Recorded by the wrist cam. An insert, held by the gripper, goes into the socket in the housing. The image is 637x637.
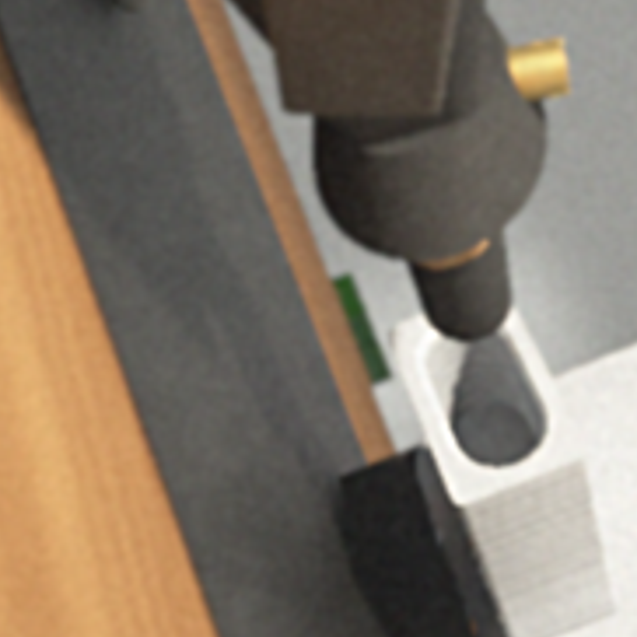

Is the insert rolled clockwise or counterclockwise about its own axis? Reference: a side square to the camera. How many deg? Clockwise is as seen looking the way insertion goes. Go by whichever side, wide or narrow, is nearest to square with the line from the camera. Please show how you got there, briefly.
Across its tip, its midline runs from (424, 276) to (507, 262)
Square to the camera, that would run from (425, 280) to (505, 257)
So it's rolled about 8° clockwise
=> Clockwise, 8 deg
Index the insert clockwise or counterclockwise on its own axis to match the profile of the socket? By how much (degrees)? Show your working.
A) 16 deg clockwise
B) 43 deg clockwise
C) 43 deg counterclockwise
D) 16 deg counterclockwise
Across its tip, its midline runs from (424, 276) to (507, 262)
Matched to the socket, that would run from (426, 284) to (504, 253)
So it's rolled about 16° clockwise
=> D
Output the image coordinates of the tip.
(465, 269)
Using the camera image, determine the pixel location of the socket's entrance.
(480, 388)
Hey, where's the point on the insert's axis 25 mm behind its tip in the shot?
(429, 147)
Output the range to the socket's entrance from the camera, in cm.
19.4 cm
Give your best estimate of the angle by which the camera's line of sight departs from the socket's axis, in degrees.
33 deg
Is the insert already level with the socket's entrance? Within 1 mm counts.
No
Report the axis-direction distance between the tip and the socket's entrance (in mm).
29.8 mm
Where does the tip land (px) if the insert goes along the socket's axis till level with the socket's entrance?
(499, 384)
